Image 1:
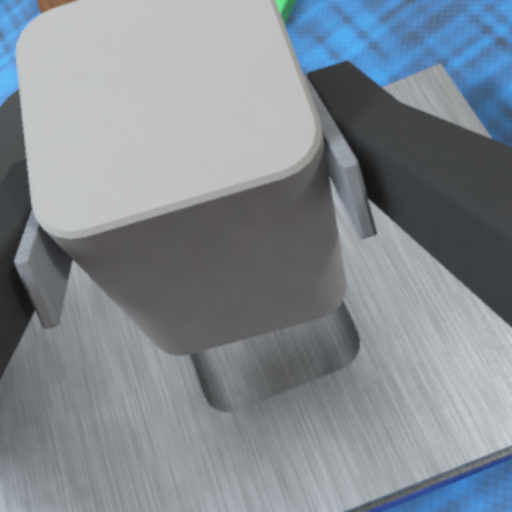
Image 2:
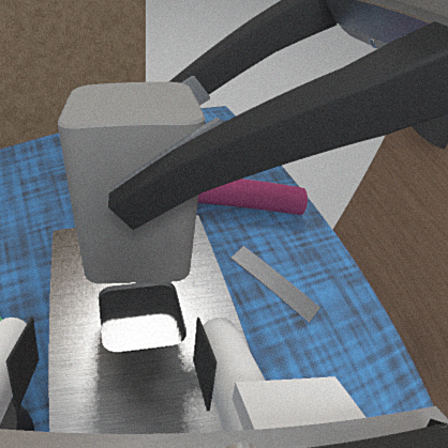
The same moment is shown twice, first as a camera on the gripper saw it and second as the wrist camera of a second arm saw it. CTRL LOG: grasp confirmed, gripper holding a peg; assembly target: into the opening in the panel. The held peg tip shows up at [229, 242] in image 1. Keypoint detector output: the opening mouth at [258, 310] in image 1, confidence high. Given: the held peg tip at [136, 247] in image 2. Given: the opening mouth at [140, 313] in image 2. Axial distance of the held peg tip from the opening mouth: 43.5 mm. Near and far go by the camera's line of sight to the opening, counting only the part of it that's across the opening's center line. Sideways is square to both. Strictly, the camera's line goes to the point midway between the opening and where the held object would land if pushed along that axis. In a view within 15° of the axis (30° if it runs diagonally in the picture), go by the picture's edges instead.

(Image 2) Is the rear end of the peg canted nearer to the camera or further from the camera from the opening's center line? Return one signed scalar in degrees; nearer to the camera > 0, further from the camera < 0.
0
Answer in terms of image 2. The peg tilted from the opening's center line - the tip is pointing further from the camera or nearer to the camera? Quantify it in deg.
0°
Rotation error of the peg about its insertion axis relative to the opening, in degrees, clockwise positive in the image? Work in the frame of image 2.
+7
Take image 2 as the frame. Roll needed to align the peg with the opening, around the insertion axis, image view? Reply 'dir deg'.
ccw 7
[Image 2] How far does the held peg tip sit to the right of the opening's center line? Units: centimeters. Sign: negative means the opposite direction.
-0.10
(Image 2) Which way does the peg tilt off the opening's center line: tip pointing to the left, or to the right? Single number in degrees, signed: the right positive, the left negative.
0
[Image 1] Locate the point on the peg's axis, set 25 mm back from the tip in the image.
[205, 191]
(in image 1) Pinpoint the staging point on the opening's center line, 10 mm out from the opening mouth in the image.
[252, 298]
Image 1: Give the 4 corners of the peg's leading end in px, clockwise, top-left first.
[125, 188], [293, 137], [352, 306], [158, 360]
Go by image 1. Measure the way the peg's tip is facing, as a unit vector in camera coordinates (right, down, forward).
[0.25, 0.53, 0.81]
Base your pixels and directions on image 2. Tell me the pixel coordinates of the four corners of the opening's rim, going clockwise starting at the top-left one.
[97, 287], [173, 278], [190, 342], [102, 353]
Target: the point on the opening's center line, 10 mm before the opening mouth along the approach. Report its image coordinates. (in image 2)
[140, 300]
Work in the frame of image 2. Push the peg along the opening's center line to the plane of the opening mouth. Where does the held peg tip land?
[138, 312]
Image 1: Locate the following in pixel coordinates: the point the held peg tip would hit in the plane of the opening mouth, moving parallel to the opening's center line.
[259, 306]
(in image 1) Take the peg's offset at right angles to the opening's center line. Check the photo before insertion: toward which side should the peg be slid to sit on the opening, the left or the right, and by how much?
The left, 0.7 mm
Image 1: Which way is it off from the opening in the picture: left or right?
Right
